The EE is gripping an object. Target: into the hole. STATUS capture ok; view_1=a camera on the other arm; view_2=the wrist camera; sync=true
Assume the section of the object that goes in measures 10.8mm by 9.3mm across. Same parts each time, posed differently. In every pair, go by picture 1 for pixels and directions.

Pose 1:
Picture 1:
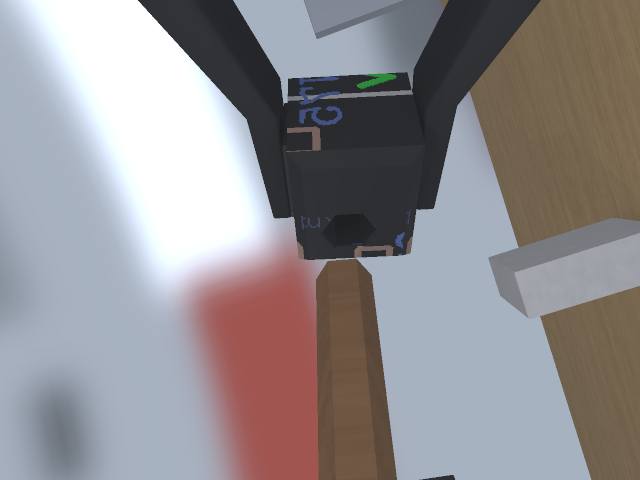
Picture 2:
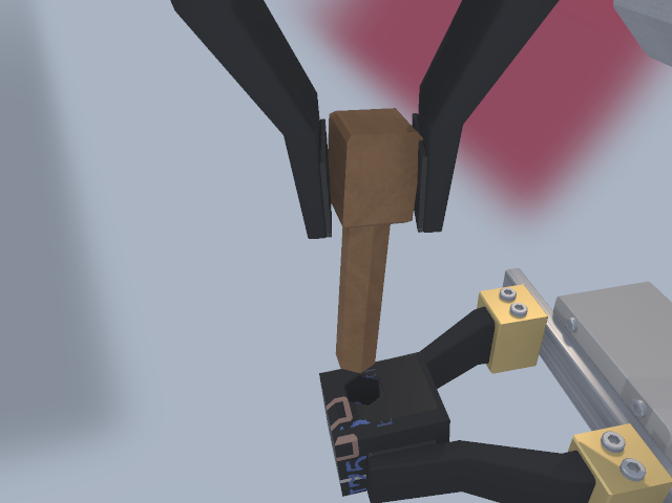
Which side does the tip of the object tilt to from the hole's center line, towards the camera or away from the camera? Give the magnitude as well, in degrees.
7.9° away
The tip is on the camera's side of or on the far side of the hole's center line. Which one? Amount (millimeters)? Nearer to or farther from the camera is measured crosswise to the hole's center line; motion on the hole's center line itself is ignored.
1.2 mm to the far side
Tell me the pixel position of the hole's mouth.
(349, 231)

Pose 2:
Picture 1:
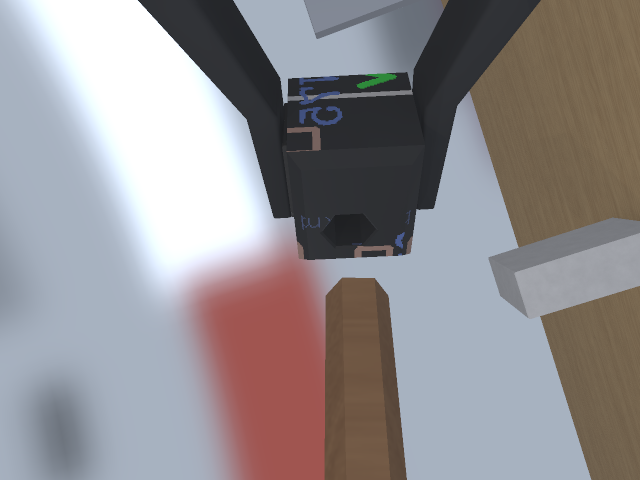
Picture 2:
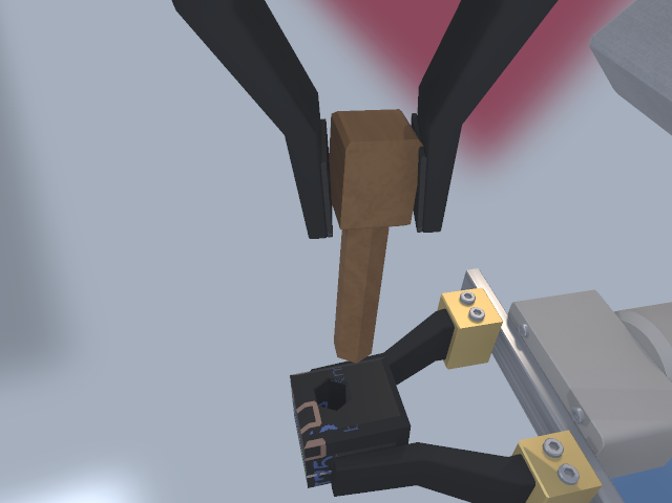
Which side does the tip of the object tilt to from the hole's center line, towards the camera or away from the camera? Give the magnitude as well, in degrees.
4.3° away
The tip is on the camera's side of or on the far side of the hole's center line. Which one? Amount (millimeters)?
5.8 mm to the camera's side
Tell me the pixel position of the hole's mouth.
(349, 231)
